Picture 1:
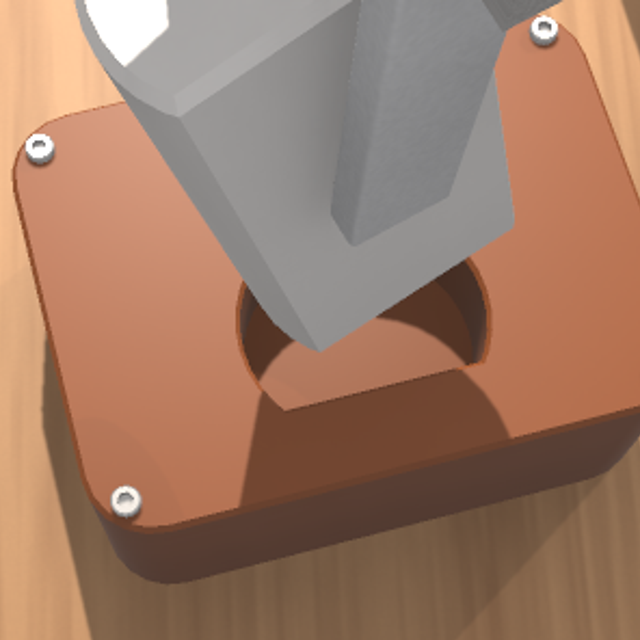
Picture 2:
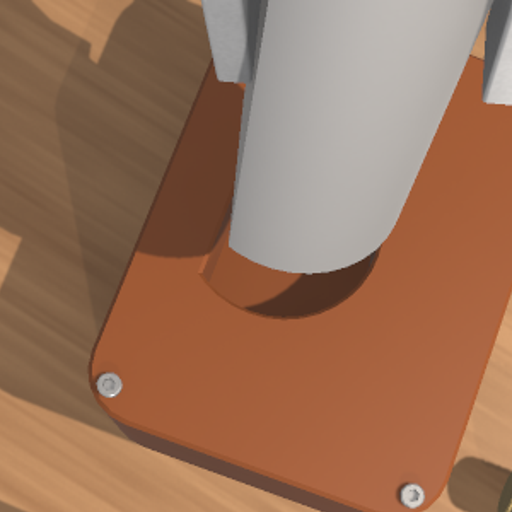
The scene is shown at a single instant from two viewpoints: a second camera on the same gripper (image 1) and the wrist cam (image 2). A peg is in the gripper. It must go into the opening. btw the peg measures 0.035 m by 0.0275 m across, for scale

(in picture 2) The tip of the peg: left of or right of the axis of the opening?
right
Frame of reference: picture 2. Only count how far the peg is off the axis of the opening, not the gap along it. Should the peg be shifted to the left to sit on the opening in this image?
Yes
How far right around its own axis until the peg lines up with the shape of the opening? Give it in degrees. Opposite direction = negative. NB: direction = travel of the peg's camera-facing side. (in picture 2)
-15
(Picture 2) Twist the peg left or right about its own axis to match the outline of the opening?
left
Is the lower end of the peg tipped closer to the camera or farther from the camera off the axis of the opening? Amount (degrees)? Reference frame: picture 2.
closer, 13°
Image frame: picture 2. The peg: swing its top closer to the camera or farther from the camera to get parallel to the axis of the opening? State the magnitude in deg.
closer, 13°
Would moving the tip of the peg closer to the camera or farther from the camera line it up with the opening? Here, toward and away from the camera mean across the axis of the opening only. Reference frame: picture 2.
farther
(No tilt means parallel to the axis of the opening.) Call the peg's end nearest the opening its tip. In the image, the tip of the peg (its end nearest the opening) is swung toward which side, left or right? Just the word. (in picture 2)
left
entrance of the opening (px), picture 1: (363, 319)
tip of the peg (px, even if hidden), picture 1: (377, 234)
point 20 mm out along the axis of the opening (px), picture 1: (373, 255)
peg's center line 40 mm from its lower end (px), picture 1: (313, 65)
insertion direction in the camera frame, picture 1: [0.01, 0.26, 0.97]
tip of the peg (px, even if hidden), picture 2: (296, 182)
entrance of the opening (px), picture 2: (283, 221)
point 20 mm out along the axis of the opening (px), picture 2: (288, 180)
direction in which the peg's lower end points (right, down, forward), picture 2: [-0.19, 0.36, 0.92]
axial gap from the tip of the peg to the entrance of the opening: 22.3 mm
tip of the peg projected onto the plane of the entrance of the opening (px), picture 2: (290, 227)
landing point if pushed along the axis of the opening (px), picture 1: (365, 308)
